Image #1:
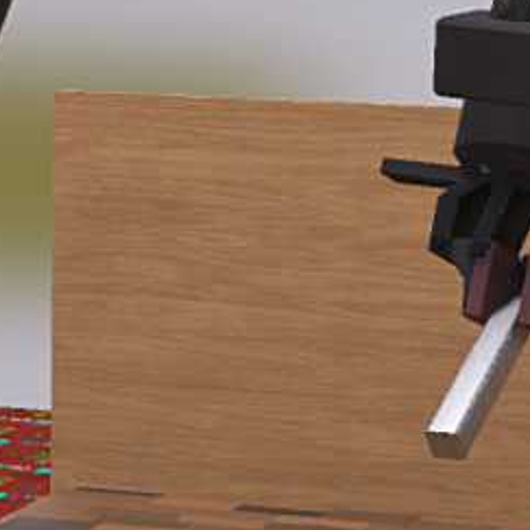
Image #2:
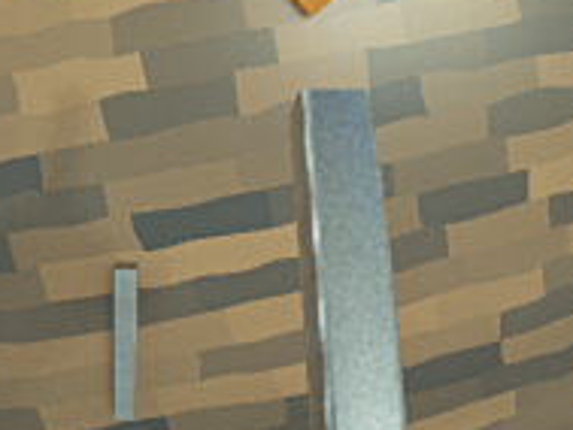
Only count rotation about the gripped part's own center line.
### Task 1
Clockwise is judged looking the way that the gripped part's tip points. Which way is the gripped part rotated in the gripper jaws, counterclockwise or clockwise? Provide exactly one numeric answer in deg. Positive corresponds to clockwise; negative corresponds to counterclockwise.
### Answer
4
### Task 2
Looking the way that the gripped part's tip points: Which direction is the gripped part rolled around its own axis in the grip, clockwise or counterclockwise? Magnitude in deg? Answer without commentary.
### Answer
Clockwise, 4 degrees
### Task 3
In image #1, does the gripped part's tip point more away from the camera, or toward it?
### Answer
Toward
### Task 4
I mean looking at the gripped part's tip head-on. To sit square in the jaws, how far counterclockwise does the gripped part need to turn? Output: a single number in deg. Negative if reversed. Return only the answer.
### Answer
-4
